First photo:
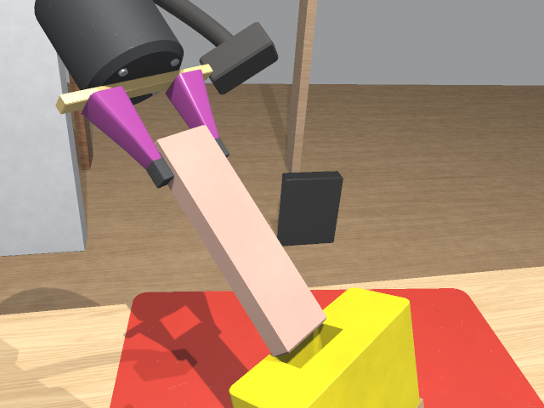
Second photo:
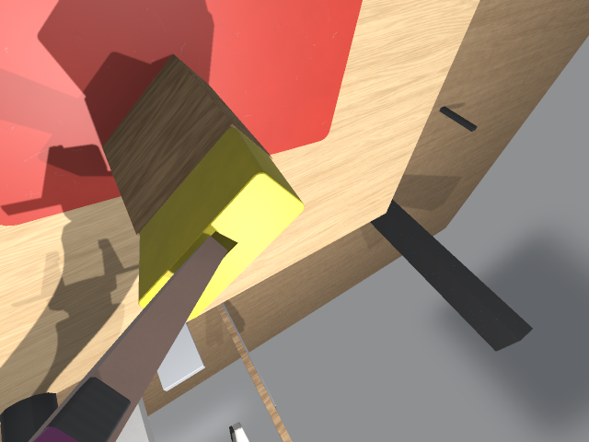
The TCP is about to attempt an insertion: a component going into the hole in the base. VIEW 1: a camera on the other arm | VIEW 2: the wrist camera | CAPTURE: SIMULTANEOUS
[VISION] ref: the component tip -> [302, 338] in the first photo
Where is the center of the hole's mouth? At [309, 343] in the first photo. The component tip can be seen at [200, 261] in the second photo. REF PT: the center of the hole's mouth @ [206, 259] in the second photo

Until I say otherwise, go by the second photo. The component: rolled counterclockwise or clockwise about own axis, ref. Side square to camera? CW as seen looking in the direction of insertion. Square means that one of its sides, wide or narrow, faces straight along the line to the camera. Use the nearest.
Clockwise
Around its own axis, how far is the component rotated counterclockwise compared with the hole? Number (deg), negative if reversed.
0
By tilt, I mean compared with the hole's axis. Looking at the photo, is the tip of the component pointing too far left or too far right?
It's pointing too far right.
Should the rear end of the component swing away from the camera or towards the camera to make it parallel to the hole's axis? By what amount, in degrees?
Away, 22°
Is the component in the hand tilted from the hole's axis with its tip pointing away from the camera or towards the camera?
Away
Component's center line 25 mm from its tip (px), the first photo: [276, 297]
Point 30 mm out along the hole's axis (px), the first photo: [301, 293]
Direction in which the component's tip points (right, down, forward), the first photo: [0.53, 0.84, -0.07]
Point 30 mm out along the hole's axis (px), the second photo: [215, 297]
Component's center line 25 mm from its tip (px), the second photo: [185, 282]
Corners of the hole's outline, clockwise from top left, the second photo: [215, 231], [238, 242], [198, 284], [174, 275]
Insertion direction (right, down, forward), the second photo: [-0.37, -0.57, 0.73]
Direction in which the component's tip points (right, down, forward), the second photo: [0.01, -0.29, 0.96]
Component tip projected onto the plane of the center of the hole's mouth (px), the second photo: [200, 258]
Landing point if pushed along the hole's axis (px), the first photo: [302, 343]
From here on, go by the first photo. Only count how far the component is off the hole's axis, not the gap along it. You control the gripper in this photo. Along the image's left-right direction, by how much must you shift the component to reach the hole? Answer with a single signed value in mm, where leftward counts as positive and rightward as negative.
-3.5 mm
